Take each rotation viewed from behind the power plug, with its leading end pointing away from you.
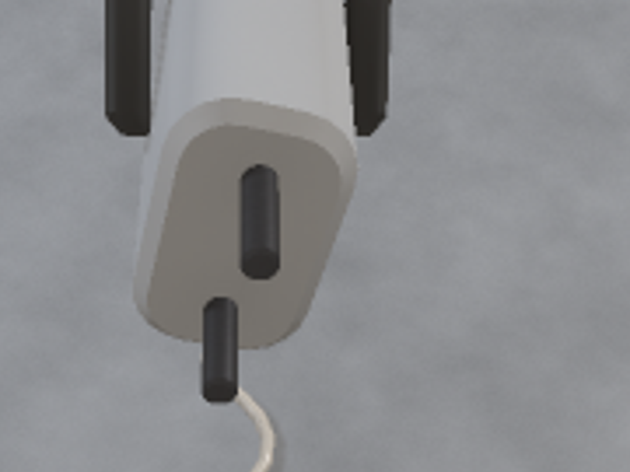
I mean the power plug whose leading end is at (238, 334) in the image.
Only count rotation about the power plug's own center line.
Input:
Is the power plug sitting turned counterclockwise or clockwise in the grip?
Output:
counterclockwise
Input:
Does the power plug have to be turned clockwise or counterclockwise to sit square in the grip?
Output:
clockwise
